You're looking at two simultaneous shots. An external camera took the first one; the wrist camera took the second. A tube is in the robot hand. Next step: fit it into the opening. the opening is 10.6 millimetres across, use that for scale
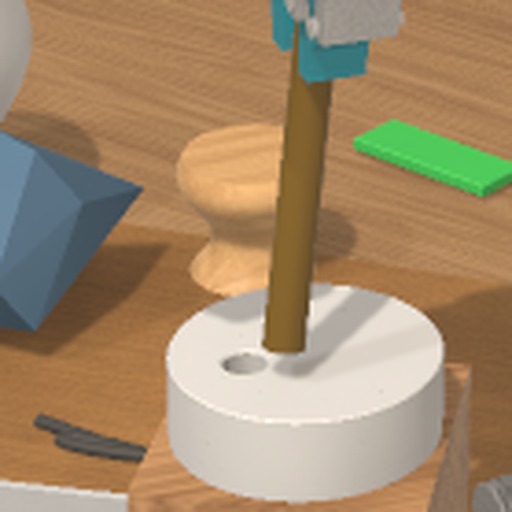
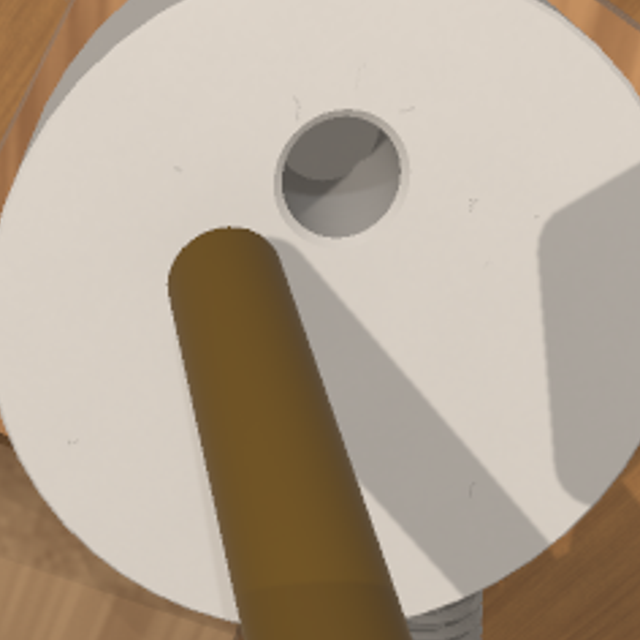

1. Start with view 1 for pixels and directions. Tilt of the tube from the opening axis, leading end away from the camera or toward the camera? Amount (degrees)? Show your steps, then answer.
Leading end at (283, 347)
50 mm back along its center line: (304, 143)
If it were straight, that would be at (282, 156)
The difference has a component of 16.5 px away from the camera
At about 1.9 px/mm, that's 16.5 / 1.9 = 8.7 mm
Its rear end leans asin(8.7 / 50) = 10° that way, so its leading end points toward the camera
Final answer: toward, 10°
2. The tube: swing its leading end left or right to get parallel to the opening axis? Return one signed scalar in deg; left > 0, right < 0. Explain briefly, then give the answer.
Leading end at (283, 347)
50 mm back along its center line: (304, 143)
If it were straight, that would be at (282, 156)
The difference has a component of 22.9 px right
At about 4.37 px/mm, that's 22.9 / 4.37 = 5.2 mm
Its rear end leans asin(5.2 / 50) = 6° that way, so its leading end points left
Final answer: -6
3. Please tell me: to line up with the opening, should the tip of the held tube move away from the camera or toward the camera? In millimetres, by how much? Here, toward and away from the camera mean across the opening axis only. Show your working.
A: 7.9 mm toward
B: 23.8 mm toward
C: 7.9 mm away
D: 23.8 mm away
View 1: leading end at (283, 347), opening at (245, 361)
View 2: leading end at (225, 281), opening at (341, 181)
Let g be the gap along the axis, d the offset away from view 1's camera, and s the offset to the right in view 1
s ≈ 9.0 mm
In view 1 it looks 3.0 mm out along the axis: 0.86 g + 0.5 d = 3.0
In view 2 it looks -11.8 mm across the axis (right is positive): 0.8 d - 0.61 s = -11.8
Solving: g = 8.1 mm, d = -7.9 mm
Final answer: C
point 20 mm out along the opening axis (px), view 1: (244, 287)
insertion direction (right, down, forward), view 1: [-0.06, 0.93, 0.37]
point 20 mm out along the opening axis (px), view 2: (362, 256)
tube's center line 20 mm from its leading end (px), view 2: (261, 410)
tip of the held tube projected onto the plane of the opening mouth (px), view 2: (224, 250)
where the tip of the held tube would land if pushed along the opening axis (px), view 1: (283, 377)
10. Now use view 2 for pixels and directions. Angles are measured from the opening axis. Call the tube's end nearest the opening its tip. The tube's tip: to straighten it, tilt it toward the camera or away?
Away, by 10°.
